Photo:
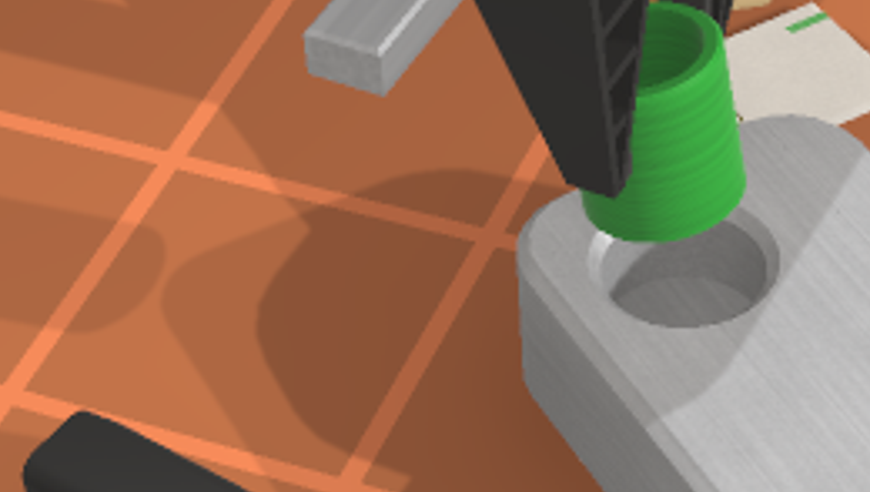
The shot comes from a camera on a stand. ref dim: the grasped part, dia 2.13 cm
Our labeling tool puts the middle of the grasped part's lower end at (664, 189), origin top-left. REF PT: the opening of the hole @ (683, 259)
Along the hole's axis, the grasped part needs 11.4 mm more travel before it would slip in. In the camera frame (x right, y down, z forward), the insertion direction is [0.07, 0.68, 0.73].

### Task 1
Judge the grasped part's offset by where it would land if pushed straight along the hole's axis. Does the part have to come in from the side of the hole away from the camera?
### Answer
Yes

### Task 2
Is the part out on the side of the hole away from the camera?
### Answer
Yes

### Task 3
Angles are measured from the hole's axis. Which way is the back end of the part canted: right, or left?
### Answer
It's canted left.

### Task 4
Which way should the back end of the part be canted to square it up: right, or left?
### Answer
It should be canted right.
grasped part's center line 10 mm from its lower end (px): (652, 128)
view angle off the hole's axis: 46 deg
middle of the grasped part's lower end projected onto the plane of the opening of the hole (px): (664, 253)
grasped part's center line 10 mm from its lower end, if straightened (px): (663, 131)
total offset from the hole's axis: 3 mm
